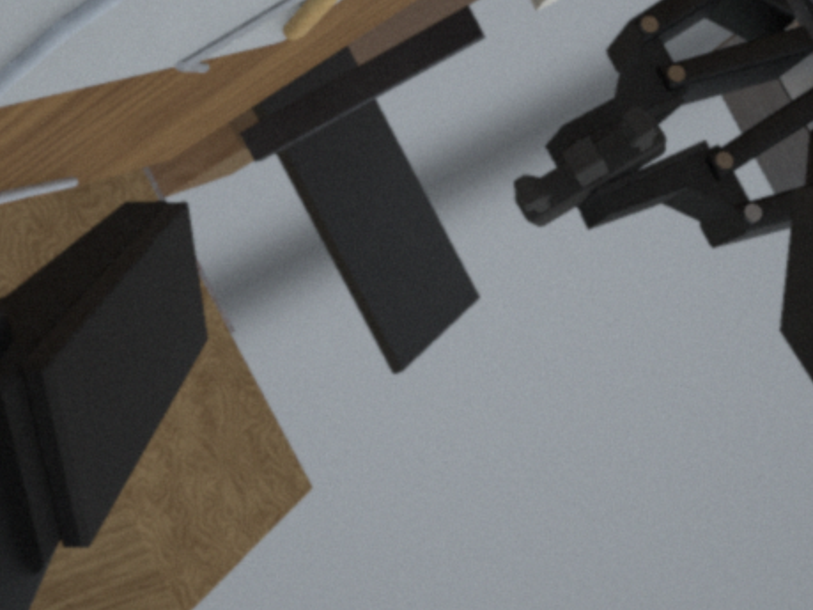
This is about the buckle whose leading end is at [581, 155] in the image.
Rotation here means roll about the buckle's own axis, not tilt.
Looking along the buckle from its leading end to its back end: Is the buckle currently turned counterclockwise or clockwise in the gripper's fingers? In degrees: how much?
Counterclockwise, 4 degrees
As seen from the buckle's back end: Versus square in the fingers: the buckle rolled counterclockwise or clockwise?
Clockwise
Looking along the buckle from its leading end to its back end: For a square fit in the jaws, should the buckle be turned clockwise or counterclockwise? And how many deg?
Clockwise, 4 degrees
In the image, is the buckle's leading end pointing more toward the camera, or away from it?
Toward
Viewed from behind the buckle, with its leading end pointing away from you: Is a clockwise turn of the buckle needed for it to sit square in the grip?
No
